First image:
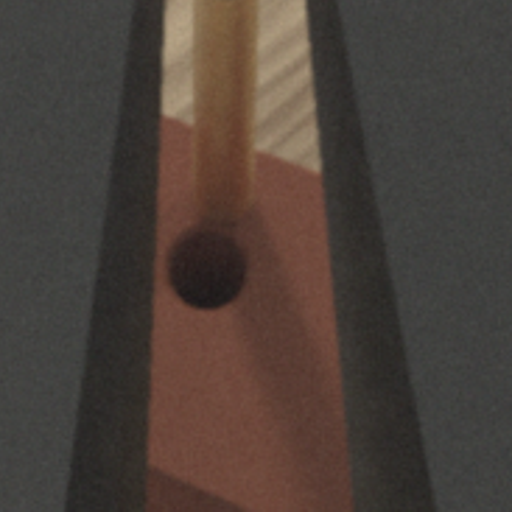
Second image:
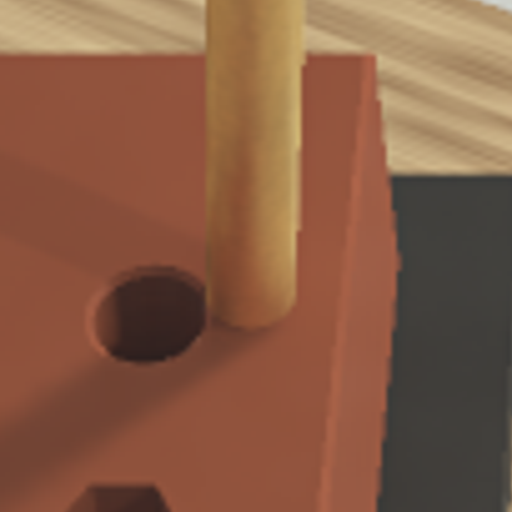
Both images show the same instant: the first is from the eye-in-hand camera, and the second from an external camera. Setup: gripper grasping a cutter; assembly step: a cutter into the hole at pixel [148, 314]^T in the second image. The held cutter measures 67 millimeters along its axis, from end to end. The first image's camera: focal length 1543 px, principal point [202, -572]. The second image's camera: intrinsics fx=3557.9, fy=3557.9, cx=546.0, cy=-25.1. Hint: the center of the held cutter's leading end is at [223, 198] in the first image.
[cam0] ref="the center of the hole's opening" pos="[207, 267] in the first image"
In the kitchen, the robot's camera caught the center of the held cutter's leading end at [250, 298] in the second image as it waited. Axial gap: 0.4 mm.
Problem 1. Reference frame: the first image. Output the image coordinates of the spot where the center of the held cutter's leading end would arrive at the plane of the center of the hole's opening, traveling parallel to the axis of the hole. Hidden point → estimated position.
[223, 200]
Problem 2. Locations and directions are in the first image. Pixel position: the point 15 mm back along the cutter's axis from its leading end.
[225, 90]
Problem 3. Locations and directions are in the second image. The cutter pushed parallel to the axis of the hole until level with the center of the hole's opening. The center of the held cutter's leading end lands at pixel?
[250, 303]
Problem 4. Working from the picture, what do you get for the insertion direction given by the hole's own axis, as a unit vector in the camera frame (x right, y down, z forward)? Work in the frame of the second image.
[0.04, 0.71, 0.71]
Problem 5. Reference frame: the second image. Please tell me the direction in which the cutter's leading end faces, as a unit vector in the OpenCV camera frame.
[-0.07, 0.71, 0.70]
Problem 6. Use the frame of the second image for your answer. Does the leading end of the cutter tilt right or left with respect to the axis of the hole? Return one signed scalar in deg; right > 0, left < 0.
-6
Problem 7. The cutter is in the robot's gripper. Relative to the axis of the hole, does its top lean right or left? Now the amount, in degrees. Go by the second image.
Right, 6 degrees
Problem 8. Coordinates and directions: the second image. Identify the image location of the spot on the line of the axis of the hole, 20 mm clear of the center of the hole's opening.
[105, 87]
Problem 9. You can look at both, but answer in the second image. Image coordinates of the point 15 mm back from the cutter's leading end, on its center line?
[252, 130]
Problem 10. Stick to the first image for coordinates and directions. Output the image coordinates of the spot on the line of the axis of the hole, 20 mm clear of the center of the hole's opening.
[200, 146]
